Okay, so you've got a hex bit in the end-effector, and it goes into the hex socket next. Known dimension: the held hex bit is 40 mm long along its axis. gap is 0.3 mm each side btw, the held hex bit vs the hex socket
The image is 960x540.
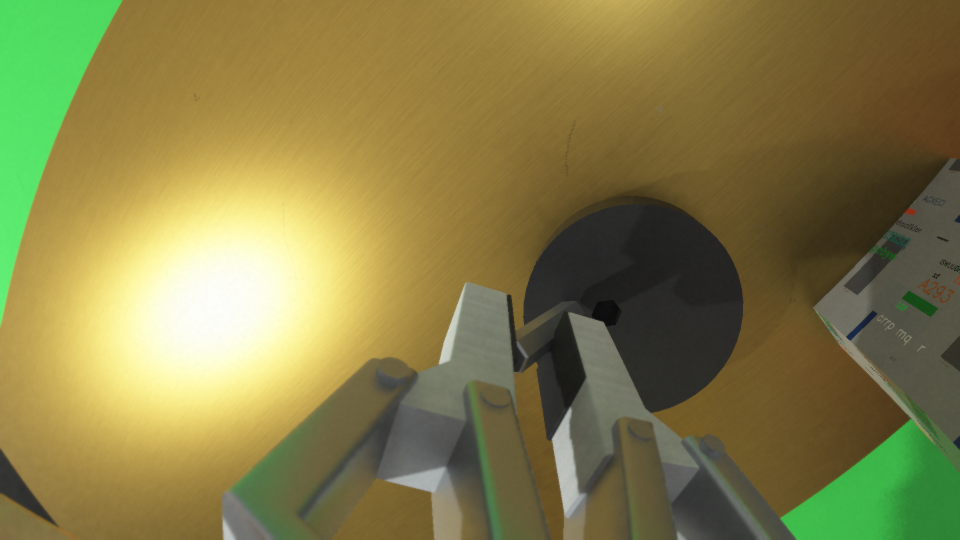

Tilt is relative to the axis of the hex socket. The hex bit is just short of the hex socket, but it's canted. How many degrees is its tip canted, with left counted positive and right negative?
-16°

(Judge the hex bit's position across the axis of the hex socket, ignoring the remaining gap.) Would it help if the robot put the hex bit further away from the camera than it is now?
Yes

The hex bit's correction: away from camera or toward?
Away from the camera.

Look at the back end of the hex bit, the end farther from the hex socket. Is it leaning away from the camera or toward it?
Toward it

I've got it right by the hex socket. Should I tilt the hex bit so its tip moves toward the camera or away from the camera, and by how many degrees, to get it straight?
Tip toward the camera, 6°

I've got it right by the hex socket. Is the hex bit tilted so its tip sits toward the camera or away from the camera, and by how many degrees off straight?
Tip away from the camera, 6°

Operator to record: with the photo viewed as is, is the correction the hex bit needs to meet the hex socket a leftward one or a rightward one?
Rightward

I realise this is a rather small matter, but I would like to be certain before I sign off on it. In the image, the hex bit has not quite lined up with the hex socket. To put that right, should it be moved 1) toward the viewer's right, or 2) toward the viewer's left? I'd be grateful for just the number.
1

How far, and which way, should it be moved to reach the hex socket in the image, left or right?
9.7 mm right
